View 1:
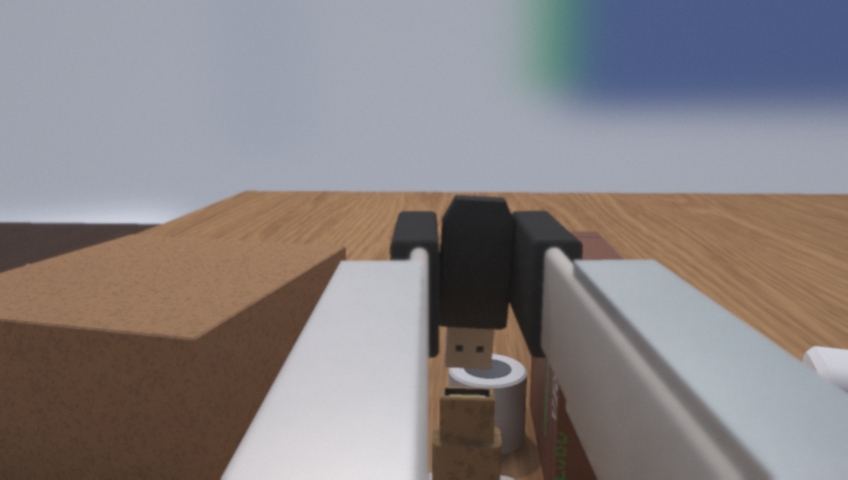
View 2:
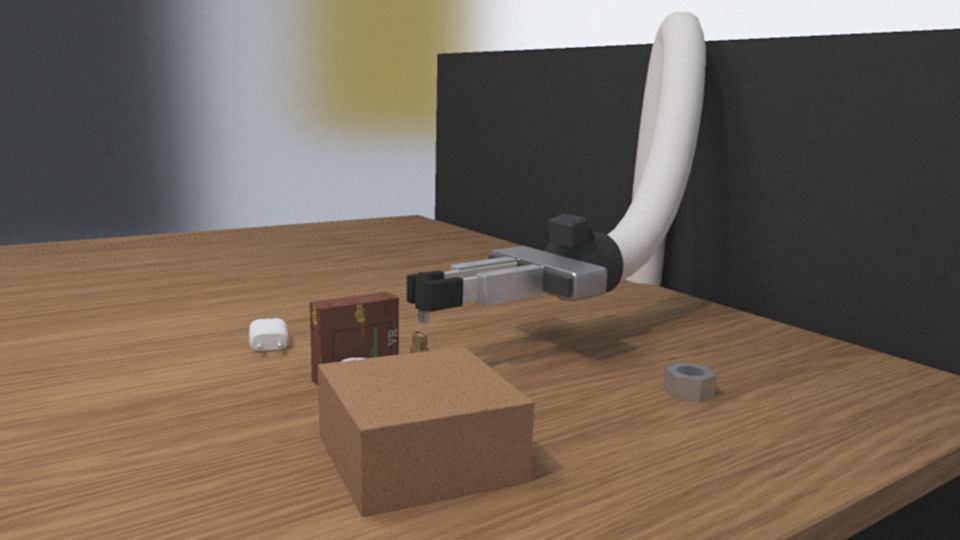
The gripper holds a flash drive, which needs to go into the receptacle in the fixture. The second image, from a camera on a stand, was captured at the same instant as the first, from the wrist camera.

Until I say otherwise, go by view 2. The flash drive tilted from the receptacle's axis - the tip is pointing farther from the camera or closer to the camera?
Closer

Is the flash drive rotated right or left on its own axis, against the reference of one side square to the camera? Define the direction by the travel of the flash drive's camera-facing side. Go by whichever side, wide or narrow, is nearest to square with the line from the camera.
Right

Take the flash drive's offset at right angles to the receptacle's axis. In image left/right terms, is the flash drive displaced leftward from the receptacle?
No

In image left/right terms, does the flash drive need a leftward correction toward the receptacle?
Yes

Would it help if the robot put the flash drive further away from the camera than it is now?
No
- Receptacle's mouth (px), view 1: (467, 392)
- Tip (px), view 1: (467, 365)
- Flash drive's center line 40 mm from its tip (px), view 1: (478, 215)
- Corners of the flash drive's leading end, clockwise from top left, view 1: (444, 360), (489, 362), (491, 370), (444, 367)
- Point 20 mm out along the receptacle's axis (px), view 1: (468, 322)
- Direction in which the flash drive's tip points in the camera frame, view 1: [-0.05, 0.96, 0.26]
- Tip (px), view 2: (423, 322)
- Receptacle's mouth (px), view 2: (419, 333)
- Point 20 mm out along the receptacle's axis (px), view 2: (420, 312)
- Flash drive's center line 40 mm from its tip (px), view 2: (424, 278)
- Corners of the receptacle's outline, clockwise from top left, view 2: (413, 332), (418, 331), (425, 335), (420, 336)
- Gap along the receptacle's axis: 10 mm
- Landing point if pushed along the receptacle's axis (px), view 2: (423, 333)
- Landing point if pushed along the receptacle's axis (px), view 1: (467, 399)

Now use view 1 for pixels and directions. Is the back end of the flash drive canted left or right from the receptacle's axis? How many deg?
Right, 3.4 degrees

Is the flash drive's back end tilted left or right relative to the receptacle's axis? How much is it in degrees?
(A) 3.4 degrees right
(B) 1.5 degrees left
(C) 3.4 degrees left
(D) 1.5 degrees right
A
